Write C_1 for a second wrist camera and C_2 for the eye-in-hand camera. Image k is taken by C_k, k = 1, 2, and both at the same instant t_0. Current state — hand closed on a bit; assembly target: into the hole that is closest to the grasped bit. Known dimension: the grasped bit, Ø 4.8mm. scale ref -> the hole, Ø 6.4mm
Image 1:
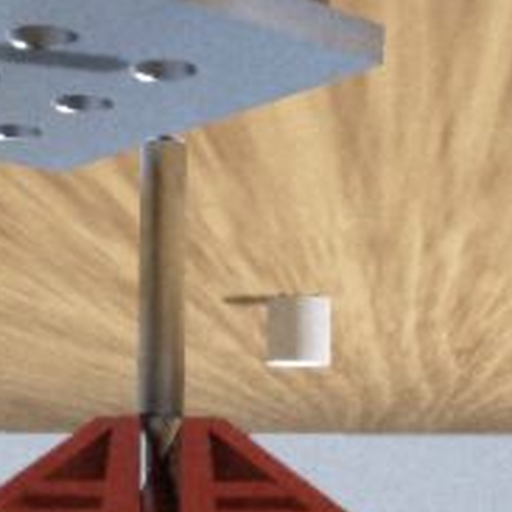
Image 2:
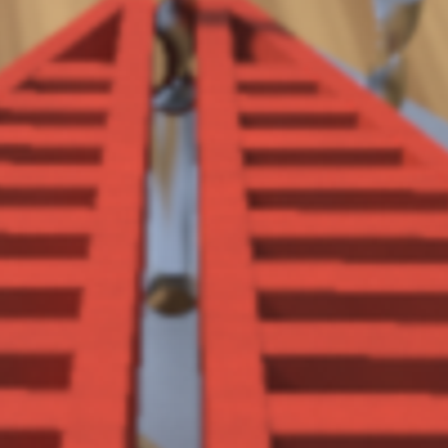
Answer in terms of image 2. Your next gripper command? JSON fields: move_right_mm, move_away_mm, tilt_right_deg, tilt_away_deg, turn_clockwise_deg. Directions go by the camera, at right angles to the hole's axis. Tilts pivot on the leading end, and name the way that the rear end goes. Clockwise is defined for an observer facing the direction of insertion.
{"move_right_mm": 0.0, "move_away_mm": 0.1, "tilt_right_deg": 0, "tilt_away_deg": 0, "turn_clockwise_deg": 0}
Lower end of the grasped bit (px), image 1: (163, 141)
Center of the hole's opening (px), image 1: (164, 71)
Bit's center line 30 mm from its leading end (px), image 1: (160, 436)
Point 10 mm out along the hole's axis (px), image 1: (163, 168)
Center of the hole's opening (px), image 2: (173, 292)
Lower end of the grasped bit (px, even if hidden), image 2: (173, 258)
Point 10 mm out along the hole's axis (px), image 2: (173, 243)
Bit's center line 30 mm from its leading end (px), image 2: (174, 81)
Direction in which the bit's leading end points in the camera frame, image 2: [-0.01, 0.69, 0.72]
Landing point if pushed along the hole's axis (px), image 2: (173, 293)
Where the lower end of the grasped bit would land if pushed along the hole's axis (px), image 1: (164, 70)
